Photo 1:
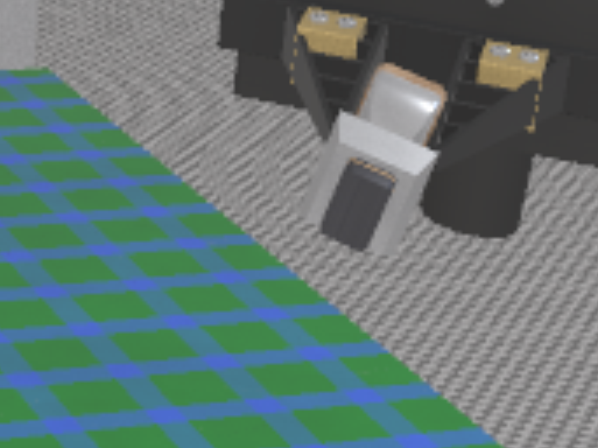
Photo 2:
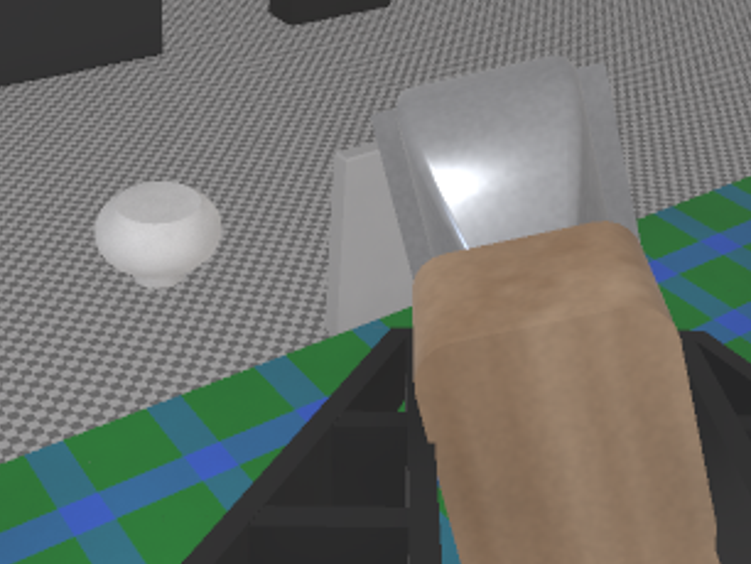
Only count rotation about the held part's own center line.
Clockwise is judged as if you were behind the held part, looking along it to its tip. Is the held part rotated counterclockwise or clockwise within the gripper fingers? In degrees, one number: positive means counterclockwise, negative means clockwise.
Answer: 14

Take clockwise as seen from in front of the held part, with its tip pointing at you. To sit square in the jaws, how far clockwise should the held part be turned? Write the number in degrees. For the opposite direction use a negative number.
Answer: -14

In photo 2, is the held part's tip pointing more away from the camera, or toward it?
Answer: Away

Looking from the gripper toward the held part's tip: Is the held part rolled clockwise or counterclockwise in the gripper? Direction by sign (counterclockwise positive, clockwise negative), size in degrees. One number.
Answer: 14
